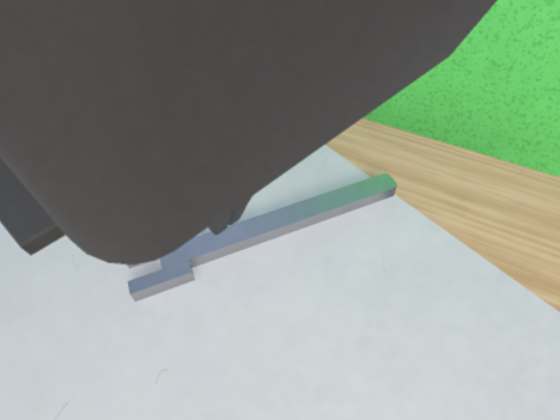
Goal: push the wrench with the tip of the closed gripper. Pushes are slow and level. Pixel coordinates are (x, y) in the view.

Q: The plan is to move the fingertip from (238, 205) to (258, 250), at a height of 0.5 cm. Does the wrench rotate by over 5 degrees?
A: Yes.
